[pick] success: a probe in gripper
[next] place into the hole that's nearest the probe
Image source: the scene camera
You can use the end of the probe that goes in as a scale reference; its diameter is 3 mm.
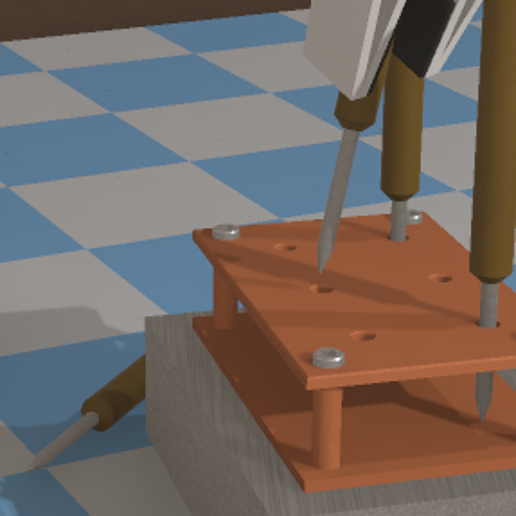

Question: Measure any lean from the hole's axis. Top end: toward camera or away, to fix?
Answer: toward
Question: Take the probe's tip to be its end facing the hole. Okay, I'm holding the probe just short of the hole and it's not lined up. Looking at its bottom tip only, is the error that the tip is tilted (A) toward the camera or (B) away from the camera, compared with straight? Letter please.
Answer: A
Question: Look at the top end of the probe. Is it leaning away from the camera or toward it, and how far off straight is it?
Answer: Away from the camera, 11 degrees
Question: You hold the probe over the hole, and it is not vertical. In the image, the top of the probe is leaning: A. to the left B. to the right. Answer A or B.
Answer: B
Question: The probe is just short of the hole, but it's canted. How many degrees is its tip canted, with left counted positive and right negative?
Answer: +11°
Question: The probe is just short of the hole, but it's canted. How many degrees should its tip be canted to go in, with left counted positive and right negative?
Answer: -11°
